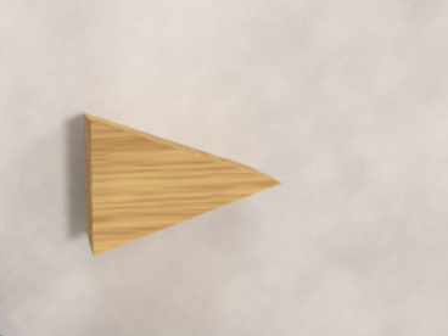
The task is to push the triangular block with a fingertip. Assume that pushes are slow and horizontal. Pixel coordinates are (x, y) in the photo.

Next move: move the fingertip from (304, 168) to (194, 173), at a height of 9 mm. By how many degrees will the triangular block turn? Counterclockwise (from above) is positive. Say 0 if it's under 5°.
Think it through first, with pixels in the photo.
In the photo, it goes mostly left.
The center of mass is at (147, 178). Projected to the push's height, it's at (142, 174).
The push's line passes through the center of mass.
Pushing left, through the center of mass, slides it with almost no turn.
Answer: 0
